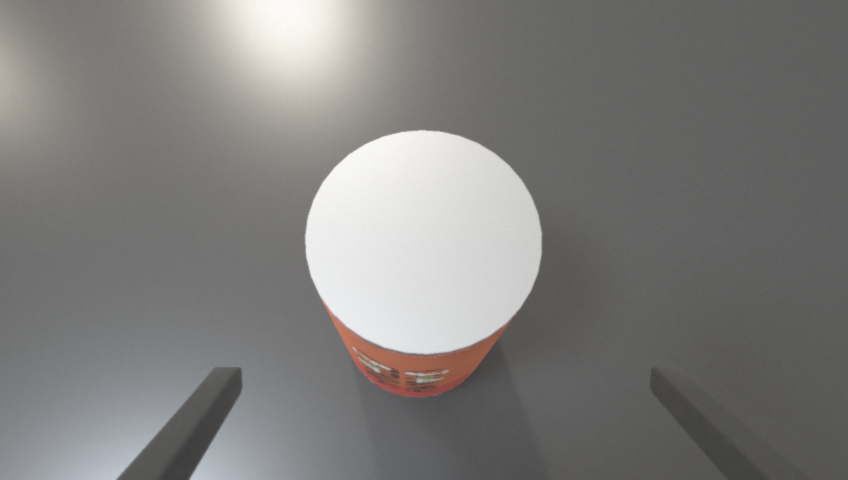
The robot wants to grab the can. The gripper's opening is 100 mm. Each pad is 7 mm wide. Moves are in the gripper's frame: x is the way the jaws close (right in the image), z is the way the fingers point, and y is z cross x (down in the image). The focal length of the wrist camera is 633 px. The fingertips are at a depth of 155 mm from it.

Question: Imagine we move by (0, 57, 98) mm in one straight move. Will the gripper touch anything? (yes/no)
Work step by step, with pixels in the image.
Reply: Path of the gripper's tip: (447, 378) to (431, 412)
Height above the table: 131 mm to 18 mm
Nothing is in the way.
Answer: no

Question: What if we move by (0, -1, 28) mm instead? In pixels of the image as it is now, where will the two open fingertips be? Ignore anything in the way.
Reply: (266, 336) and (614, 336)
